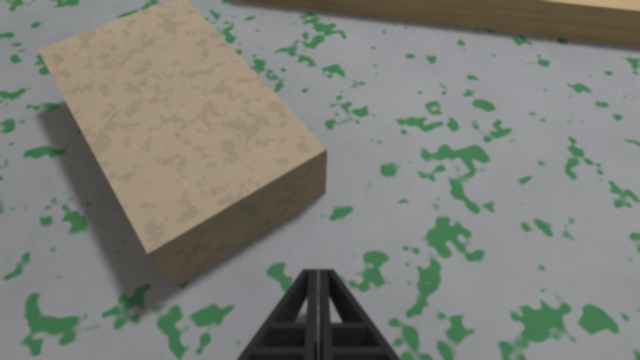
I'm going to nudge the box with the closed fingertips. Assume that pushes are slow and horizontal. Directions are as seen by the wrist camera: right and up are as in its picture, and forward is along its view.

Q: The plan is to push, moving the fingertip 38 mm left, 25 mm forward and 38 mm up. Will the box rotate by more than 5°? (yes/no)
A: no

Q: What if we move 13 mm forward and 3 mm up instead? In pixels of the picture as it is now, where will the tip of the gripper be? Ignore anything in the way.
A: (318, 262)

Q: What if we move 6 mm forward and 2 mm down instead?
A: (318, 281)
